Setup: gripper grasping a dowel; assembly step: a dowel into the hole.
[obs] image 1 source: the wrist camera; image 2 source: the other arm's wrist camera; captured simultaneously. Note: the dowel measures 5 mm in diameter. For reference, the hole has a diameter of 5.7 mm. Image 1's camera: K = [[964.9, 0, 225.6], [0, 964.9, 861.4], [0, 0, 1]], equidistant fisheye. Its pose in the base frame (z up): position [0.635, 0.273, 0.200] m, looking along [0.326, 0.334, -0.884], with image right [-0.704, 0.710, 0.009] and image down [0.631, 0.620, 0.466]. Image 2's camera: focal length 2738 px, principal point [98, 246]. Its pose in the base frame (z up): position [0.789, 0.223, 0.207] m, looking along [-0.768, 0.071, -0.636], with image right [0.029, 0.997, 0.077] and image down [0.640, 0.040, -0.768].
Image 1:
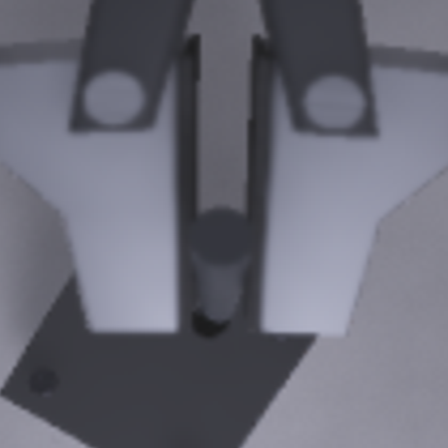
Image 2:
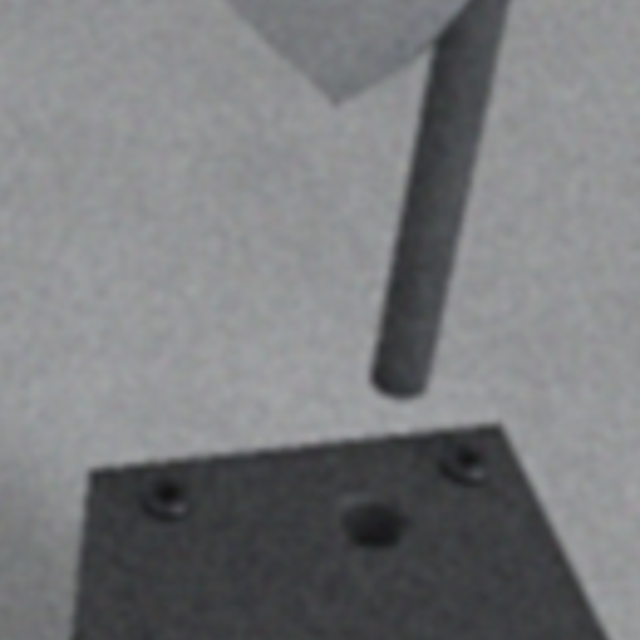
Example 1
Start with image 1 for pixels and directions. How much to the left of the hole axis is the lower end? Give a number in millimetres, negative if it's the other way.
-1.5

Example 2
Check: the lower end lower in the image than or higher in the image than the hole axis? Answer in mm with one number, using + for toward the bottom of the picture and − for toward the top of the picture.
-1.1

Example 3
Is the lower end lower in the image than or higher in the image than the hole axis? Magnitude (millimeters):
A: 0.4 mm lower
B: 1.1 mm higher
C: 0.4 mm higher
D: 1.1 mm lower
B

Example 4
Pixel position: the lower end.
[219, 304]

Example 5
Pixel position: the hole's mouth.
[209, 319]

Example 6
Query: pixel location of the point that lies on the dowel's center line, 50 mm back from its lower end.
[220, 258]

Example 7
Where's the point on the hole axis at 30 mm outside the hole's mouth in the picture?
[207, 301]

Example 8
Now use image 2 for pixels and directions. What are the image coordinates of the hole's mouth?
[372, 521]

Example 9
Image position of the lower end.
[398, 380]

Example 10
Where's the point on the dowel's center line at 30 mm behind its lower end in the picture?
[458, 85]

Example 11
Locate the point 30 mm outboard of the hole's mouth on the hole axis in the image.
[426, 249]

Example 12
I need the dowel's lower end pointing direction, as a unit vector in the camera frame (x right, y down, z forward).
[-0.08, 0.77, 0.64]

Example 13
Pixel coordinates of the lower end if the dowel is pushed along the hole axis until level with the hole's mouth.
[373, 506]

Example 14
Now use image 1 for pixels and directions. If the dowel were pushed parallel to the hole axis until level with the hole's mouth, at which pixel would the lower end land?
[218, 312]
